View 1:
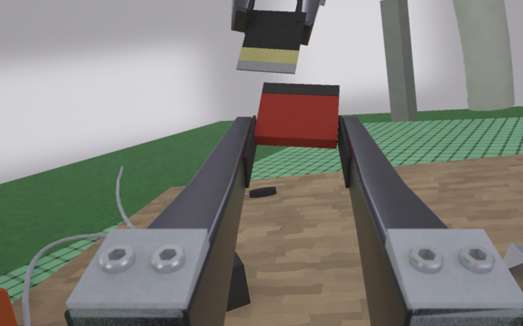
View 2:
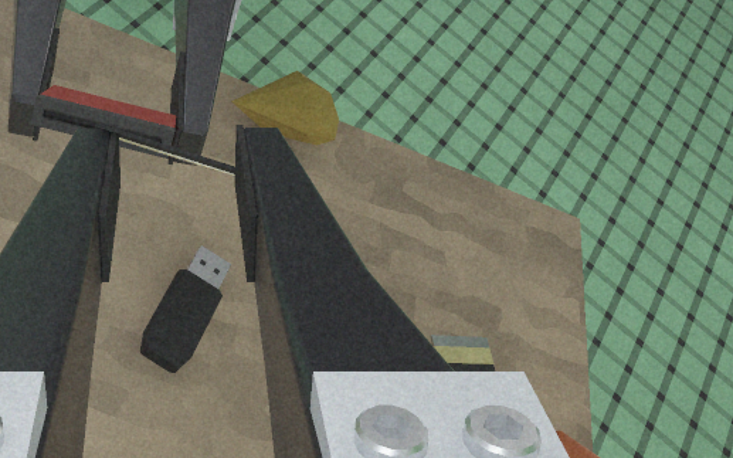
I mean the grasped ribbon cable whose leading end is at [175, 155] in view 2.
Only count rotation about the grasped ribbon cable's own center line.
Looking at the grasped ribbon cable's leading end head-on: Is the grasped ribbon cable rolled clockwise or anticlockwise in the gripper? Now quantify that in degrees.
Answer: anticlockwise, 18°

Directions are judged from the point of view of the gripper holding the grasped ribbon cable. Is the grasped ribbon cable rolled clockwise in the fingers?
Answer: yes

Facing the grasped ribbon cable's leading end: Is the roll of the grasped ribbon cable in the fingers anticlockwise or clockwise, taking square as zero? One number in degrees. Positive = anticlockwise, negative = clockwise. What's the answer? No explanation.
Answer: 18

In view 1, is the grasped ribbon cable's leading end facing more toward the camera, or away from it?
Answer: toward
